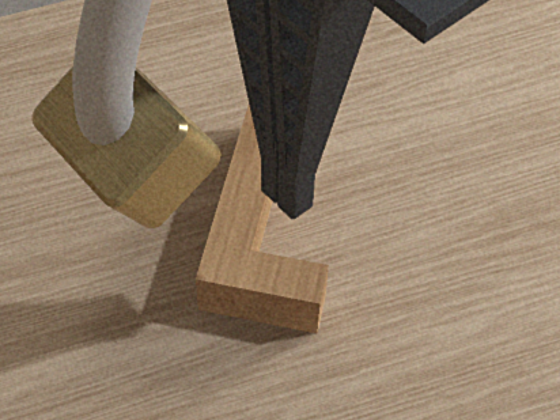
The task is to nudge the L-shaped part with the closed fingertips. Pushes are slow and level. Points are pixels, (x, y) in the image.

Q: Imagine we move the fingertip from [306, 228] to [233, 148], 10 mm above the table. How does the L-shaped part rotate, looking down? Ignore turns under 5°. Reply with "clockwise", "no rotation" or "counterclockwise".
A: counterclockwise
